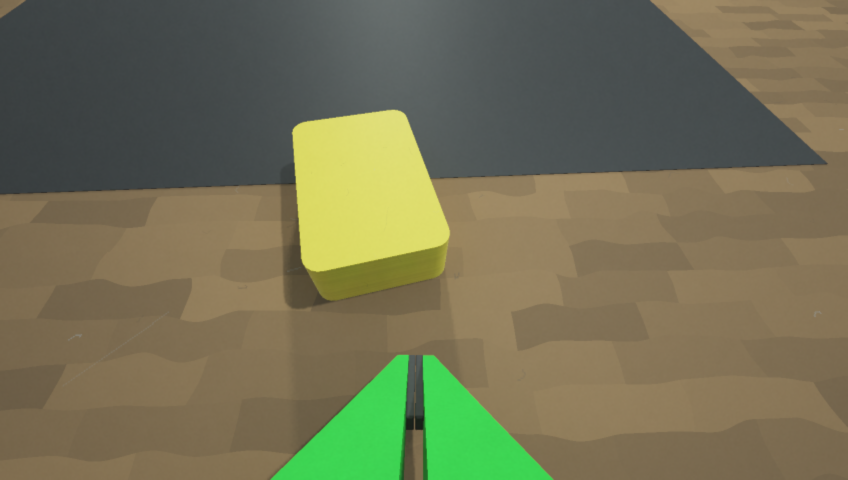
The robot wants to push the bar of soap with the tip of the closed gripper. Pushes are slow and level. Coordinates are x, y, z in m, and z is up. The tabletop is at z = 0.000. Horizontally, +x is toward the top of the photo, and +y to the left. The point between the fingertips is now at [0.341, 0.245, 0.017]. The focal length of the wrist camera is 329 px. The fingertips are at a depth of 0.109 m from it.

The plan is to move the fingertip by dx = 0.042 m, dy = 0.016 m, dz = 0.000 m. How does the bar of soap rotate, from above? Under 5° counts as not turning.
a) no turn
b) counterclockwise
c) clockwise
a

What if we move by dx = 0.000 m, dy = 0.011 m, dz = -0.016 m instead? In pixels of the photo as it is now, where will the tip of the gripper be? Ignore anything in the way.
[384, 370]

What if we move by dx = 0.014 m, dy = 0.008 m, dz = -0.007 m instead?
[393, 326]

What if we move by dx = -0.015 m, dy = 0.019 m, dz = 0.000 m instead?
[352, 410]

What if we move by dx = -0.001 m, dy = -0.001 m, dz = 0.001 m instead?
[417, 362]
